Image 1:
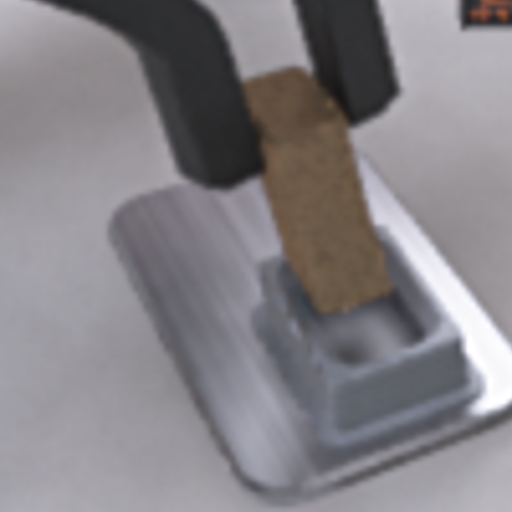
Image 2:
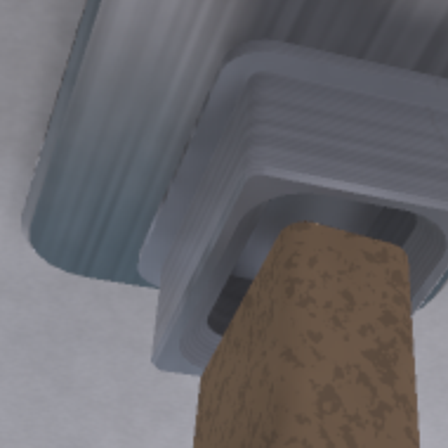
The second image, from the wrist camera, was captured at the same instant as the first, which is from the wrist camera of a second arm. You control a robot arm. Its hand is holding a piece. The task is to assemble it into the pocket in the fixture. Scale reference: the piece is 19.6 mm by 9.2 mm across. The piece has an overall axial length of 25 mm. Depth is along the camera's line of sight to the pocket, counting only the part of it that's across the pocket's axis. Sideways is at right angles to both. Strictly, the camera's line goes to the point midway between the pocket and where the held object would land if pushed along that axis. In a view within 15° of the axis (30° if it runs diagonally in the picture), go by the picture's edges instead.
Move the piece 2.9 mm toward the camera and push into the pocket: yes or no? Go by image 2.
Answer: No. That move goes the wrong way. Swing the piece's rear end 8° away from the camera, pivoting on its leading end. Twist it 3° counterclockwise, as seen from its rear end. Shift the piece 2.9 mm away from the camera. Then slide it straight in.
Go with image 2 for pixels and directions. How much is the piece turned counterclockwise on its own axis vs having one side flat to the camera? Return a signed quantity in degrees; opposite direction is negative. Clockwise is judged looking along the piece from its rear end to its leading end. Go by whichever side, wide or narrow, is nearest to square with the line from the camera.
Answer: -20
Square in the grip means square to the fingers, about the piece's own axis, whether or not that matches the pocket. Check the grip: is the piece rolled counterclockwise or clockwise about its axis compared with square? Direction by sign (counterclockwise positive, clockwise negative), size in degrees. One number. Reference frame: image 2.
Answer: -20
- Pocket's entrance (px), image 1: [357, 297]
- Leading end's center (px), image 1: [337, 271]
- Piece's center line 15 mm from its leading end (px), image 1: [307, 171]
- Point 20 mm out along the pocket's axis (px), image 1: [335, 169]
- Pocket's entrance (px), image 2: [306, 298]
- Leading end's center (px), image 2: [300, 314]
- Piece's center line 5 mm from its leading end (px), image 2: [298, 378]
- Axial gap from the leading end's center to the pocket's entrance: 2.9 mm
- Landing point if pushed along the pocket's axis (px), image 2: [301, 277]
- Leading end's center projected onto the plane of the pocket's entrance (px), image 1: [340, 289]
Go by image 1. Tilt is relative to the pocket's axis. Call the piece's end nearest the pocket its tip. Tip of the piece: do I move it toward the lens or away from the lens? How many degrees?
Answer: Away from the lens, 6°
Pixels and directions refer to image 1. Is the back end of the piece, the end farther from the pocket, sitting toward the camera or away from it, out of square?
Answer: Away from it
